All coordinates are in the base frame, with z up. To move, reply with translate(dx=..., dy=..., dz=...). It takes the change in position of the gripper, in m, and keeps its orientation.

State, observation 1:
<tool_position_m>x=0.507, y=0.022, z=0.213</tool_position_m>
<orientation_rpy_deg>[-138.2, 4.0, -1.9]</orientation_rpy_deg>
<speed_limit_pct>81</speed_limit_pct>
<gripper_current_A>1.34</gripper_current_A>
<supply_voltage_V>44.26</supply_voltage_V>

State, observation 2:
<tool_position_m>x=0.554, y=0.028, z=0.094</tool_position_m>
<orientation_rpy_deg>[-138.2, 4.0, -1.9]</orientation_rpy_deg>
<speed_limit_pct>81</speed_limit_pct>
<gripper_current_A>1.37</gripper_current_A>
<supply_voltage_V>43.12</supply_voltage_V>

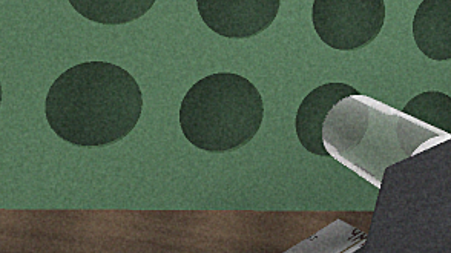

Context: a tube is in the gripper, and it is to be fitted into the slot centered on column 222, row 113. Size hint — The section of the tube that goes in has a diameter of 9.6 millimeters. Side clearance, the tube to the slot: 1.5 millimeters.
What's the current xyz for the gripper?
x=0.554, y=0.028, z=0.094

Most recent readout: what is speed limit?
81%
